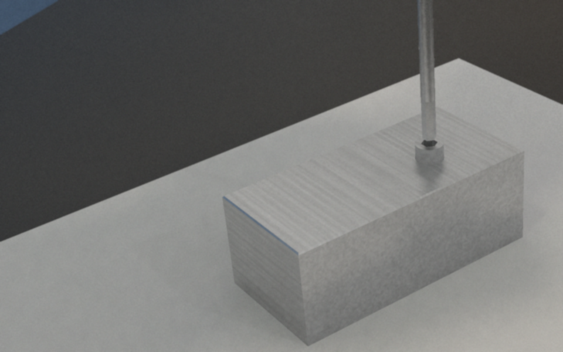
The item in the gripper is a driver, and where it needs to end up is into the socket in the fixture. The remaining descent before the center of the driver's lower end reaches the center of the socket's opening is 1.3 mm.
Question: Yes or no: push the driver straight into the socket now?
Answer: Yes. It's lined up and straight, so guide it straight in.
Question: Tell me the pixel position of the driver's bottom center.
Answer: [429, 138]
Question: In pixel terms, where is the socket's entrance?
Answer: [429, 142]
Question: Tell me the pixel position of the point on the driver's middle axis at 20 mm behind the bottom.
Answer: [426, 57]
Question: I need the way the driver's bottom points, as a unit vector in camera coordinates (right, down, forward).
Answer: [0.10, 0.86, 0.50]
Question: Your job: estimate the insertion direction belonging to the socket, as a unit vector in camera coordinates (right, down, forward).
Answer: [0.10, 0.86, 0.50]
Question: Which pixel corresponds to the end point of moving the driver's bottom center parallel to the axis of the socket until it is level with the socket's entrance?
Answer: [429, 143]
